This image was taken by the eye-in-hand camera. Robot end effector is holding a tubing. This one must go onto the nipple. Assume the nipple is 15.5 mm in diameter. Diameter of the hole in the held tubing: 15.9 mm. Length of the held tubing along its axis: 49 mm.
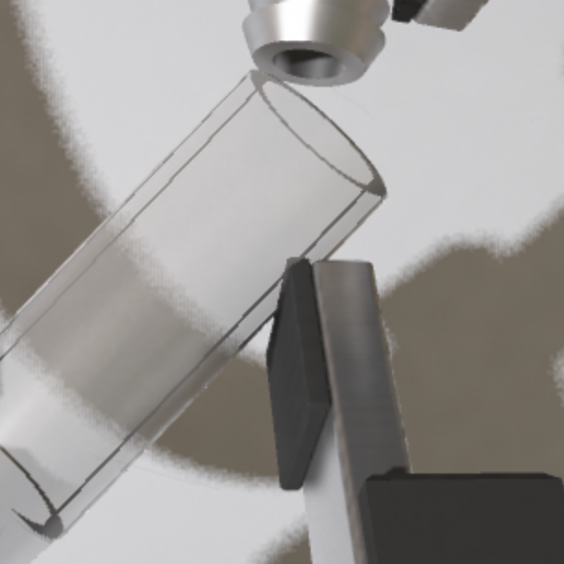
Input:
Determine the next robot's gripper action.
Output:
Swing the tubing's tail end 34 deg to the right and 6 deg toward the viewer, pivoting on its leading end. Move the tubing 2.1 mm to the left. Then guide it straight on.
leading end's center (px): (317, 133)
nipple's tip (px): (308, 64)
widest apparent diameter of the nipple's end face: 113 px
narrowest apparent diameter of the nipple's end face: 45 px
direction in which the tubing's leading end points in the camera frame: [0.69, -0.72, 0.00]
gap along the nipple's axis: 7.5 mm
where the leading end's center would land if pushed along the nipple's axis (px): (327, 68)
